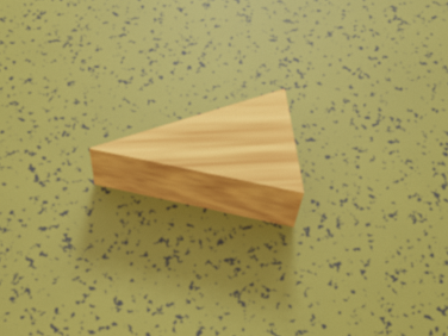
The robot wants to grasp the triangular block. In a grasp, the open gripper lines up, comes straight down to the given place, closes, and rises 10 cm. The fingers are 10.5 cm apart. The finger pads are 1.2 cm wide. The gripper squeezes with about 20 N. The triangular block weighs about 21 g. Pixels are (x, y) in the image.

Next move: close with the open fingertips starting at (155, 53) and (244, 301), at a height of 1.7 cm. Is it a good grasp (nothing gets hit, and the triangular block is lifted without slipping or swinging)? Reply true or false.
true
